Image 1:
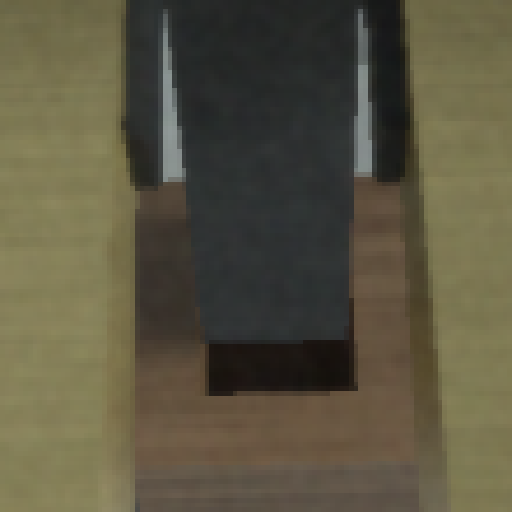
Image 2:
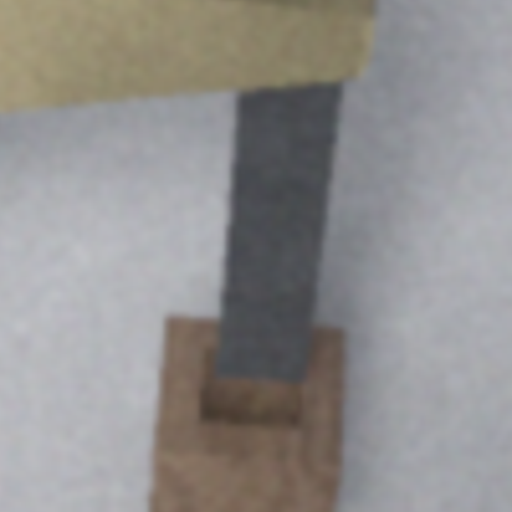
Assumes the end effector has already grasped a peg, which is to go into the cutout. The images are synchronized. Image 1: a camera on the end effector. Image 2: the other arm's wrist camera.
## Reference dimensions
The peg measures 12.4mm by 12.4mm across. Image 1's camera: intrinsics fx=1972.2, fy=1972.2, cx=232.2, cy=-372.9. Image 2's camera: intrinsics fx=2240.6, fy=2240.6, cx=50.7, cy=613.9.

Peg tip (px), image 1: [273, 270]
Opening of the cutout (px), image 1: [275, 314]
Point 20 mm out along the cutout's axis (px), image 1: [272, 226]
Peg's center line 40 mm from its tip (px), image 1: [265, 61]
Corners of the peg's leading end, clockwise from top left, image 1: [202, 205], [340, 201], [347, 339], [203, 343]
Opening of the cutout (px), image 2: [251, 387]
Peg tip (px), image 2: [261, 347]
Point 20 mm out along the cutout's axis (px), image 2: [262, 286]
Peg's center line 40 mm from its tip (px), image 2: [285, 123]
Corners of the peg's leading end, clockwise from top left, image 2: [219, 312], [308, 318], [305, 384], [214, 377]
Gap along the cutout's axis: 8.2 mm
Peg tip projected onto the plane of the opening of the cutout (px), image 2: [257, 387]
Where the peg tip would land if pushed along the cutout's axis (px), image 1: [274, 304]
